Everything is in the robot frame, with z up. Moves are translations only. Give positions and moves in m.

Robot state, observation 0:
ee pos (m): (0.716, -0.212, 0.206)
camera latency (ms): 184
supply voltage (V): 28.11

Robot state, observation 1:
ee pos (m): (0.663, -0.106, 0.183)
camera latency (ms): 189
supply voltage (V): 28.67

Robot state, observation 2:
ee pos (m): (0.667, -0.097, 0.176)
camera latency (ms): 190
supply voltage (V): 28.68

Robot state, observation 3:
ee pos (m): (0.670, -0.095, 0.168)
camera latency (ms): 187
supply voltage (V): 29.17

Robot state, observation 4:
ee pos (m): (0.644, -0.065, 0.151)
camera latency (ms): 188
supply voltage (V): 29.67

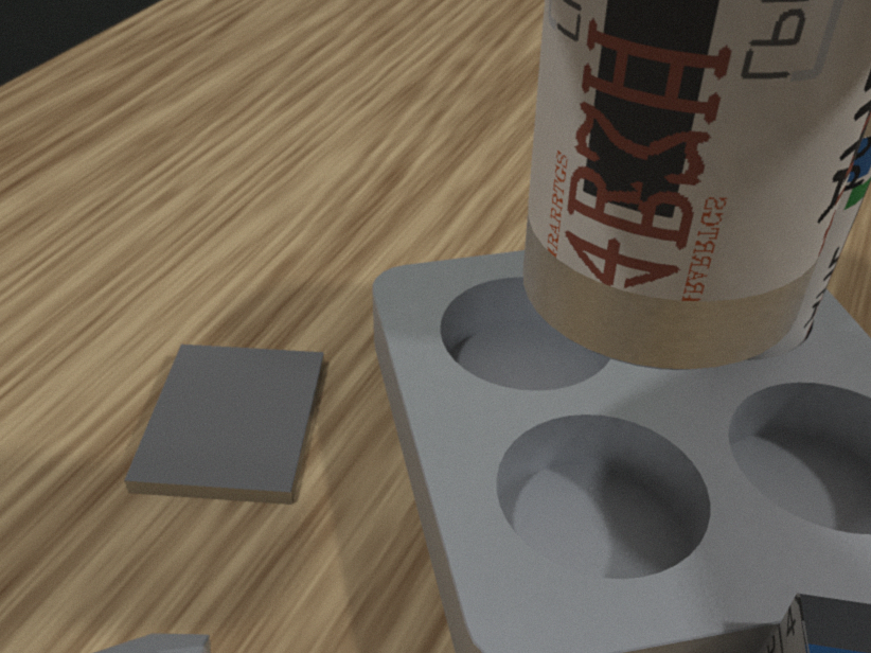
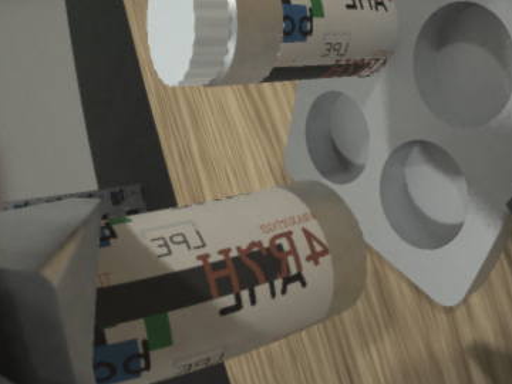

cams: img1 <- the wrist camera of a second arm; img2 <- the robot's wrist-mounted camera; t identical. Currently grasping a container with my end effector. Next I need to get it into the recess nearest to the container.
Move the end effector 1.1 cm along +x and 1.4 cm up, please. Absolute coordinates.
(0.655, -0.065, 0.165)
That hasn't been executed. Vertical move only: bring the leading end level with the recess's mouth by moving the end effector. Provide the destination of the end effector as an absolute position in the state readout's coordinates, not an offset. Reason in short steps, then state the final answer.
Now at (0.644, -0.065, 0.151)
Move by (0.000, 0.000, -0.060)
x: 0.644 + 0.000 = 0.644
y: -0.065 + 0.000 = -0.065
z: 0.151 - 0.060 = 0.091
=> (0.644, -0.065, 0.091)
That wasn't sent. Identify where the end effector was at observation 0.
(0.716, -0.212, 0.206)
